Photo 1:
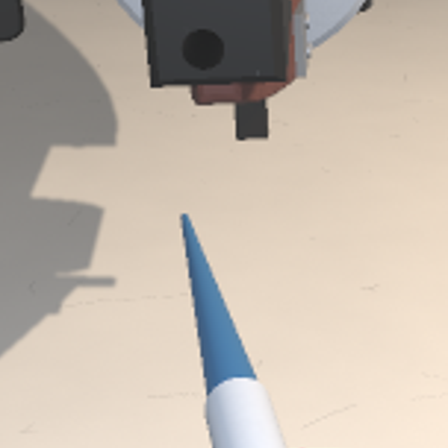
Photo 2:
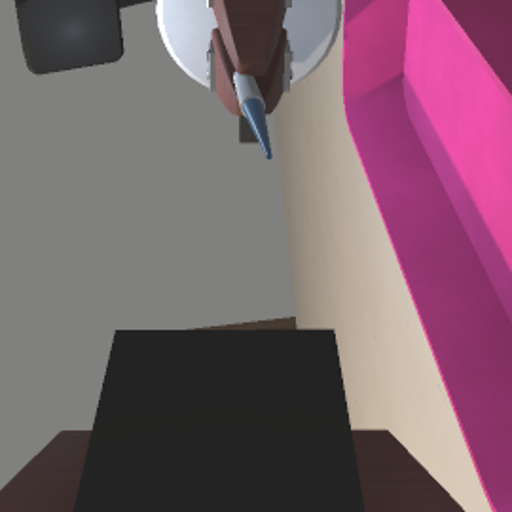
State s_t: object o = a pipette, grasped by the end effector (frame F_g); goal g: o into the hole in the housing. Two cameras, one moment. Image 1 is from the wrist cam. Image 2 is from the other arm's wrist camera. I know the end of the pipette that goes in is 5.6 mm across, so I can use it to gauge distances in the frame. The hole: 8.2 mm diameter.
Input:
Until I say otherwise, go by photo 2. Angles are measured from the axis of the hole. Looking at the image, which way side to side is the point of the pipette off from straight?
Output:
Right
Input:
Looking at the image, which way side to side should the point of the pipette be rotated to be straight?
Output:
Left
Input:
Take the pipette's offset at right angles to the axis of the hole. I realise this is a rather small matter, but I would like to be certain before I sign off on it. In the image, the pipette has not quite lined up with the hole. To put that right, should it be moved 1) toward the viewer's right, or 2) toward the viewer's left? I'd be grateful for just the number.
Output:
2
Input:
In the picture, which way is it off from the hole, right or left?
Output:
right
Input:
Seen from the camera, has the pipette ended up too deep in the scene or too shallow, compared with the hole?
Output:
Too deep
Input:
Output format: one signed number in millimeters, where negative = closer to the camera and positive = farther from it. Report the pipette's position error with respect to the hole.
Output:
3.2
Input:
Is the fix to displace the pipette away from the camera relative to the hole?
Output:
No
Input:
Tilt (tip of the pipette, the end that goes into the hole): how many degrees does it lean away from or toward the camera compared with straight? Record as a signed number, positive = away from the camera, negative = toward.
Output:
-12°
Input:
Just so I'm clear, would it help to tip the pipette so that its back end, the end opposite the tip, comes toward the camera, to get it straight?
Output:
Yes
